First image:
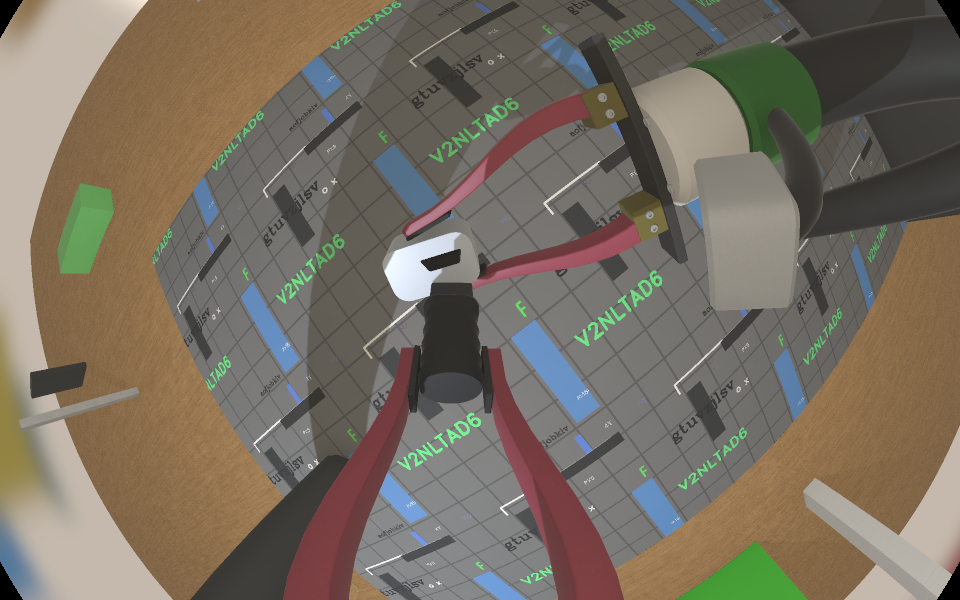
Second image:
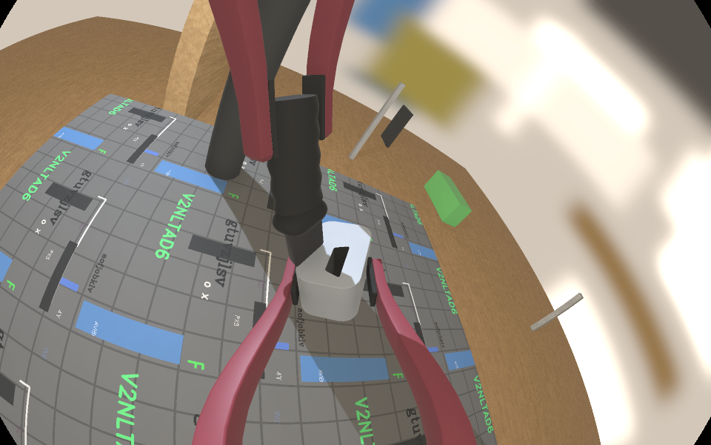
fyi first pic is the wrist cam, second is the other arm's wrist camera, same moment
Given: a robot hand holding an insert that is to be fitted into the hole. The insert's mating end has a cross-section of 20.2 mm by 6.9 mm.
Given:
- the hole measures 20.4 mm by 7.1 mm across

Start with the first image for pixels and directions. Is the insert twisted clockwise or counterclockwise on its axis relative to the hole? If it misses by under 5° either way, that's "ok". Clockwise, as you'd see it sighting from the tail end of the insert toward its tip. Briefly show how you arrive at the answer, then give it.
Across its tip, its midline runs from [432, 288] to [470, 288]
Matched to the hole, that would run from [434, 293] to [469, 283]
So it's rolled about 19° clockwise
Final answer: Clockwise
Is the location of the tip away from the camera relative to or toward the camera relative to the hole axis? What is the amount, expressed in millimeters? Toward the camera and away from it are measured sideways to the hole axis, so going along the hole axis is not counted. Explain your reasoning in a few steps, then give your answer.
The first image: tip at [451, 288], hole at [442, 260]
The second image: tip at [305, 252], hole at [337, 259]
Let g be the gap along the axis, d the offset away from the first image's camera, and s the offset to the right in the first image
s ≈ 5.4 mm
In the first image it looks 13.1 mm out along the axis: 0.4 g + 0.91 d - 0.04 s = 13.1
In the second image it looks 3.3 mm out along the axis: 0.73 g + 0.4 d - 0.55 s = 3.3
Solving: g = 0.8 mm, d = 14.3 mm
Final answer: Away, 14.3 mm
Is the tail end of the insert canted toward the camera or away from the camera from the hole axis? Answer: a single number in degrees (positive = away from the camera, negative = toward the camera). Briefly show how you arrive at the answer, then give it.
Tip at [451, 288]
50 mm back along its center line: [450, 355]
If it were straight, that would be at [449, 351]
The difference has a component of 3.4 px away from the camera
At about 2.04 px/mm, that's 3.4 / 2.04 = 1.7 mm
Its tail end leans asin(1.7 / 50) = 2° that way, so its tip points toward the camera
Final answer: 2
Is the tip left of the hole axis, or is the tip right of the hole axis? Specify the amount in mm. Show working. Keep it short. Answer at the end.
Tip at [451, 288], hole at [442, 260]
Gap along the axis ≈ 0.6 mm
Pushed straight in, it lands at [451, 287]
Its miss has a component of 10.9 px right
Scale that way ≈ 2.03 px/mm
Offset = 10.9 / 2.03 = 5.4 mm
Final answer: Right, 5.4 mm
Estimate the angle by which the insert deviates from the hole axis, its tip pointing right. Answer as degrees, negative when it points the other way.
-1
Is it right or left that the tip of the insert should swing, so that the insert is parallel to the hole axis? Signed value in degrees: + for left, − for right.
-1
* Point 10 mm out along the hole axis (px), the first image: [441, 269]
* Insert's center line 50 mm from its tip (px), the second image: [293, 145]
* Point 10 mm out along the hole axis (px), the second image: [337, 242]
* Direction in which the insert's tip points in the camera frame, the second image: [-0.01, 0.83, 0.56]
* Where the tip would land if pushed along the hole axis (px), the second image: [305, 253]
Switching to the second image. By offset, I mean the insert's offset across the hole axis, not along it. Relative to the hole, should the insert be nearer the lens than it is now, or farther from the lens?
Nearer
